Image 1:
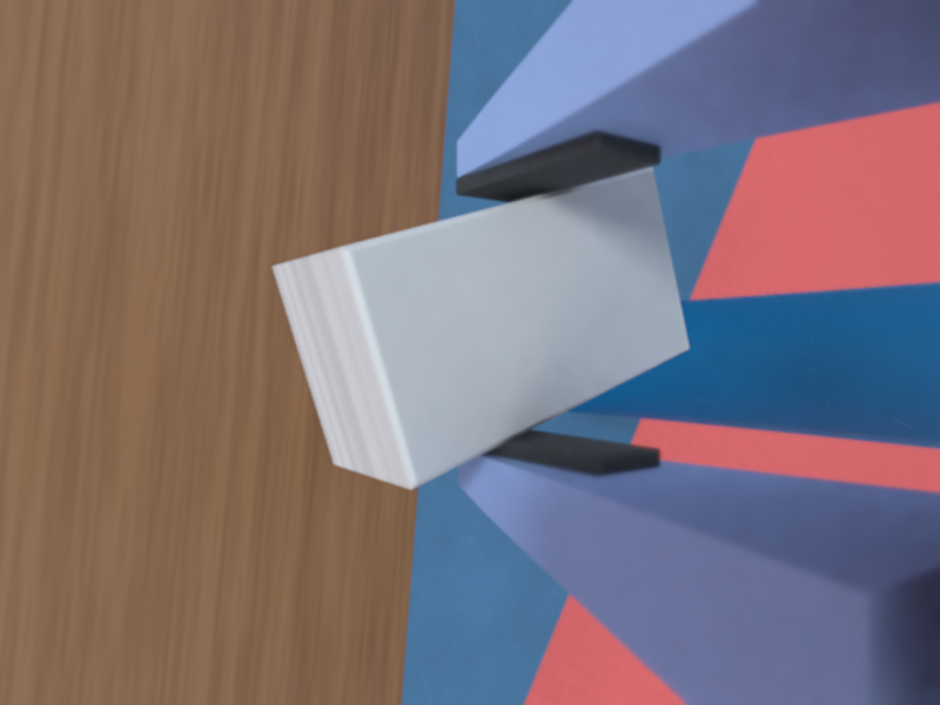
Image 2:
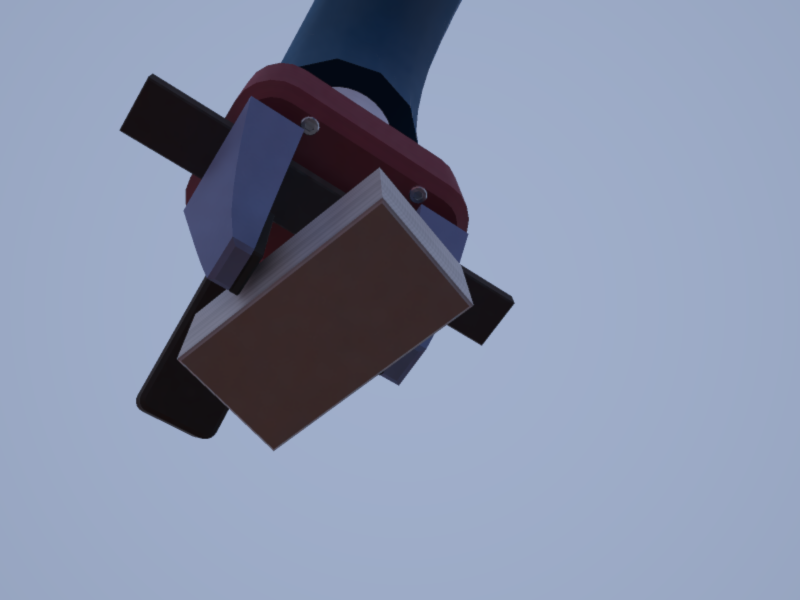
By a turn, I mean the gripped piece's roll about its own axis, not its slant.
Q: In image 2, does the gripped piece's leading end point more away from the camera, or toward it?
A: Toward
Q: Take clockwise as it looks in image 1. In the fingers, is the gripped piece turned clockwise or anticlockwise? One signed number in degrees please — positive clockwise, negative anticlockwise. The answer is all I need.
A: -18
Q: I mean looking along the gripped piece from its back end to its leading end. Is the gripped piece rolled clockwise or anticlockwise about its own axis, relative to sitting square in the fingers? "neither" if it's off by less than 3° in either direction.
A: Anticlockwise
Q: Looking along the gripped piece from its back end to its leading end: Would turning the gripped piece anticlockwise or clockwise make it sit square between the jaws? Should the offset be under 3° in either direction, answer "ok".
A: Clockwise
